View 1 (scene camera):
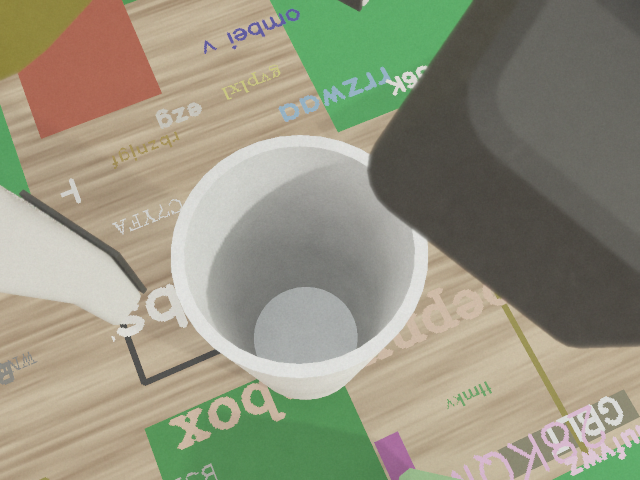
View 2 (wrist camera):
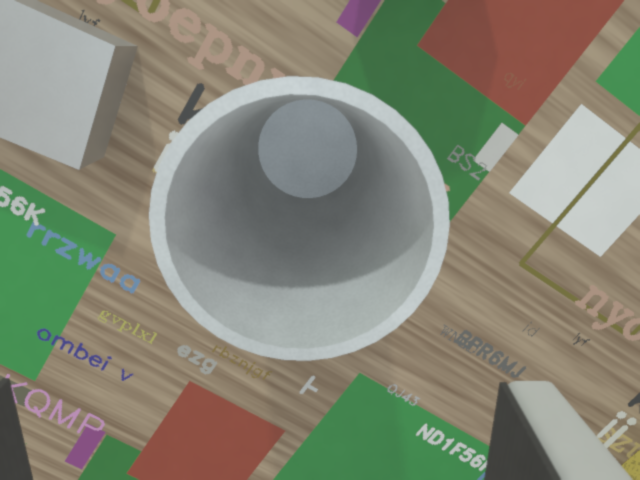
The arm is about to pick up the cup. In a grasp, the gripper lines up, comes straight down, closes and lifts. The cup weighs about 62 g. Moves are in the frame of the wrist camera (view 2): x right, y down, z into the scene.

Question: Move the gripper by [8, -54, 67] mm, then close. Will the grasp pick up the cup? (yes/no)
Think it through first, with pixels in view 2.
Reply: Open fingertips: [175, 176] and [444, 178]
Their height above the table: 60 mm
Way in: clear.
The fingers overlap it by 45 mm from their tips.
Width at the pads: 62 mm
Once gripped, the pads press on it about 5° from head-on.
Weight: about 62 g
Center of mass: [305, 177], 2 mm horizontally from the middle of where it's gripped
The pads can hold that.
Answer: yes
